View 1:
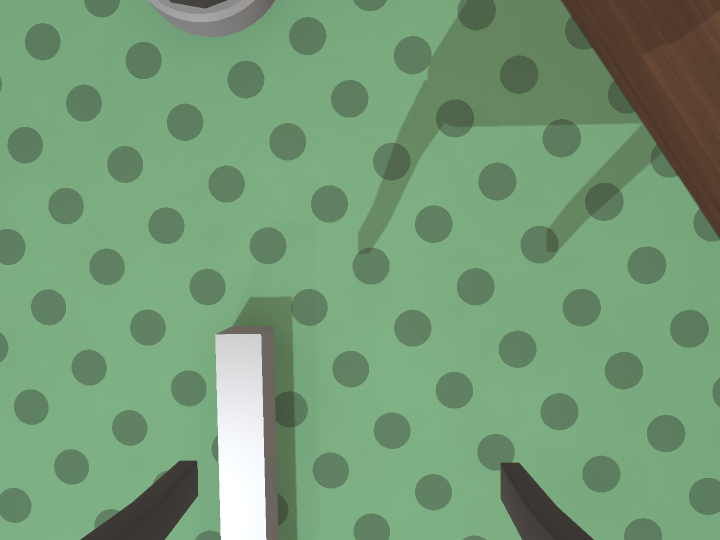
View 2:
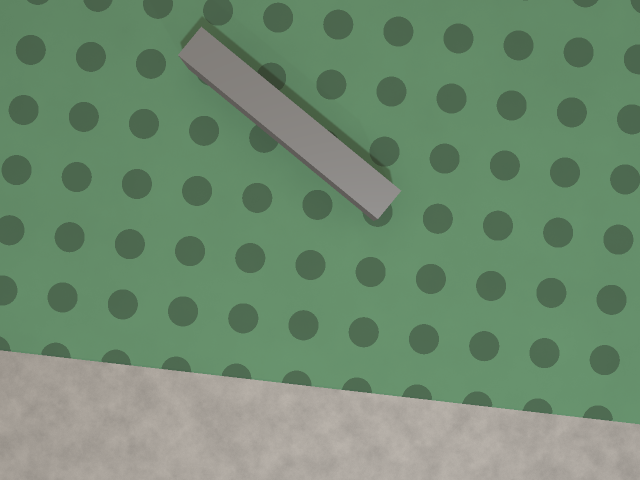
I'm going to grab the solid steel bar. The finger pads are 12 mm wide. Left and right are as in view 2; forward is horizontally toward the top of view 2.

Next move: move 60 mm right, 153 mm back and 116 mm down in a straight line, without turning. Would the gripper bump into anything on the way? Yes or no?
No
